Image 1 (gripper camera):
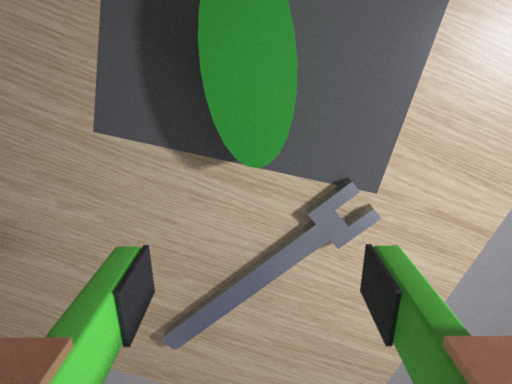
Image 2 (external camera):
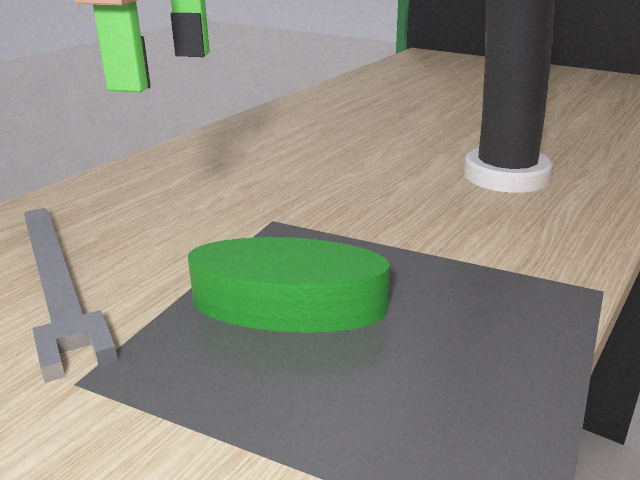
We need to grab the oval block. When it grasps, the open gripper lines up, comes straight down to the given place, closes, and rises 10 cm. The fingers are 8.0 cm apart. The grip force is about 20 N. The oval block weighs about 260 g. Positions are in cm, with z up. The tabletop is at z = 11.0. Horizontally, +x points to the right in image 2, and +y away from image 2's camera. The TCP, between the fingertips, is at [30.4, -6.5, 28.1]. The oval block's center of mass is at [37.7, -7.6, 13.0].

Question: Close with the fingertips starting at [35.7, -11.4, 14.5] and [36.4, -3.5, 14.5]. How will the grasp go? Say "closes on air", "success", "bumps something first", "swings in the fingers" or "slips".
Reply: success
